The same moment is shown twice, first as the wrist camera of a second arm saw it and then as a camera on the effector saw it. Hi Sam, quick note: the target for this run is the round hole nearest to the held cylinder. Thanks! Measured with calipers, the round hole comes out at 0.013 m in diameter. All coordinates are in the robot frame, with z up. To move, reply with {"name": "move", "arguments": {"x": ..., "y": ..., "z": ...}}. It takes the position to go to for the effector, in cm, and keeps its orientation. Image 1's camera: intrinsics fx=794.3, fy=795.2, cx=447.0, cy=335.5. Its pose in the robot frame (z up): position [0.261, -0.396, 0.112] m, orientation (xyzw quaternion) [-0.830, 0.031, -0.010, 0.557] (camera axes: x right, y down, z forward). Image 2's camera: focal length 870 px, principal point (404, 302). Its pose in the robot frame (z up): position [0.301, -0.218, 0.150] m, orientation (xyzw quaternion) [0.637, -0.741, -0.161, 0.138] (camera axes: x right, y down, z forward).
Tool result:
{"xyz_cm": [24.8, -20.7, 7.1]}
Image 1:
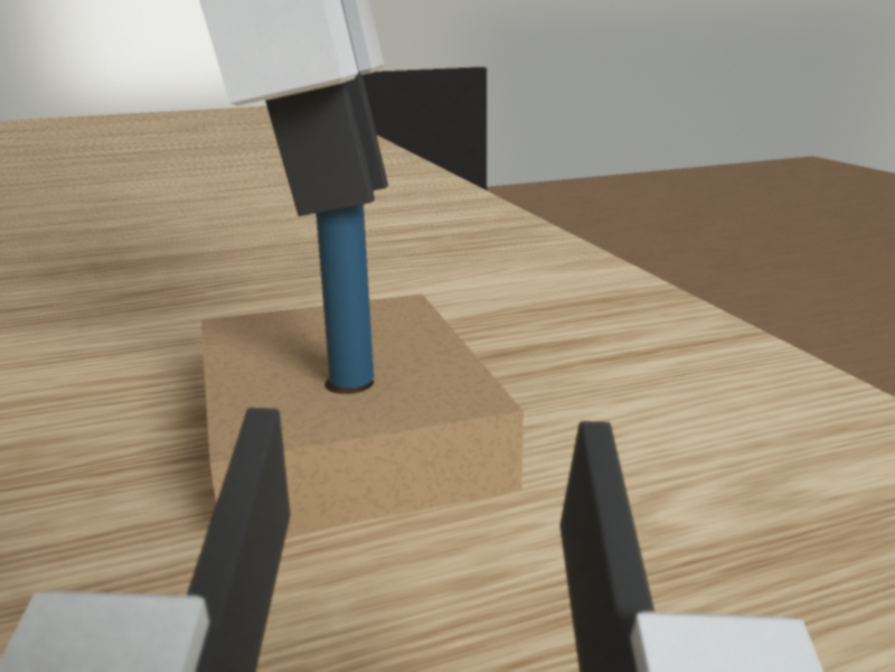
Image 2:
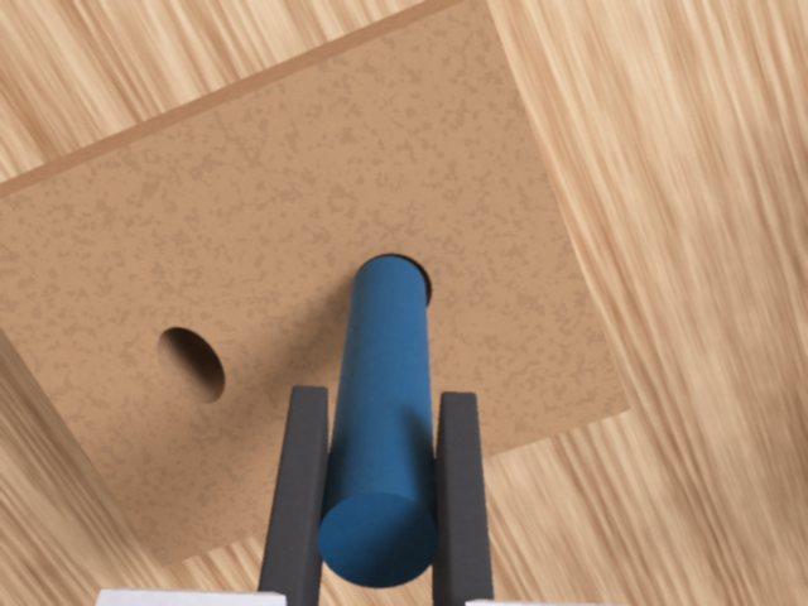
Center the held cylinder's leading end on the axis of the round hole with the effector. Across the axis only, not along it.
{"name": "move", "arguments": {"x": 24.7, "y": -20.7, "z": 7.1}}
